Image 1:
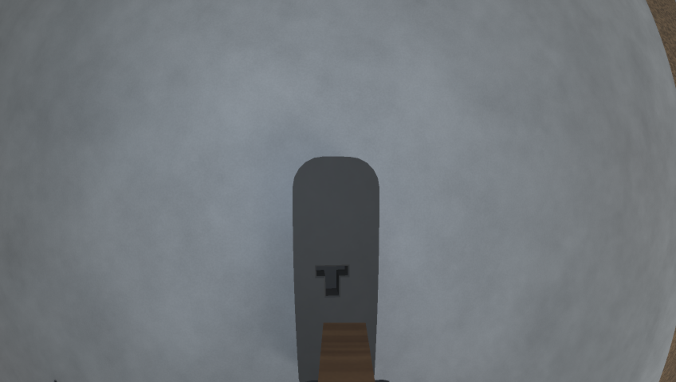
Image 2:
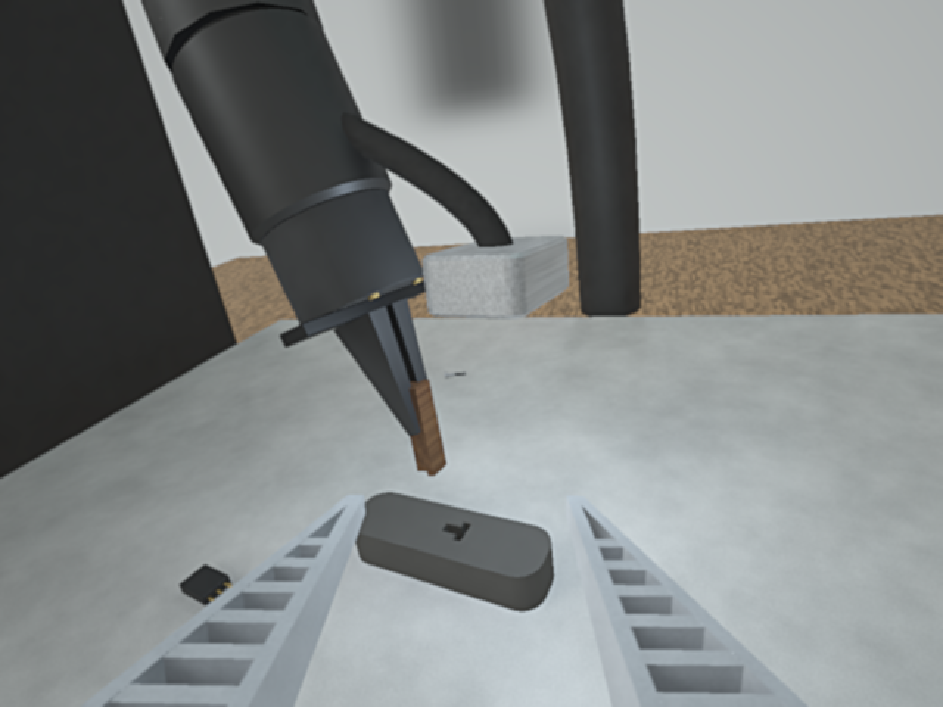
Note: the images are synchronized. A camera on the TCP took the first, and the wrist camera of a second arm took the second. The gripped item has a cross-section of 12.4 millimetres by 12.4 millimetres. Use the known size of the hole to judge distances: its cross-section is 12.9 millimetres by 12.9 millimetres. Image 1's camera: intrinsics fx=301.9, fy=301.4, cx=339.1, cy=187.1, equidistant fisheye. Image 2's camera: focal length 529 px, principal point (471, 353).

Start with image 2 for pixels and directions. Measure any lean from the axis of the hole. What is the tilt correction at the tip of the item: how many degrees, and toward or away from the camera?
9° away from the camera
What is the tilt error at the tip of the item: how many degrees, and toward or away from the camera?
9° toward the camera
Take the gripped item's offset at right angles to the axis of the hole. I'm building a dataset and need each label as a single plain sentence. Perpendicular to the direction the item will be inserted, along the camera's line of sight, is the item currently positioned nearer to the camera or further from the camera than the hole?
It is positioned further from the camera.
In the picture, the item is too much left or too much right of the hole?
Too much left
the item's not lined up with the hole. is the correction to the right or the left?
to the right
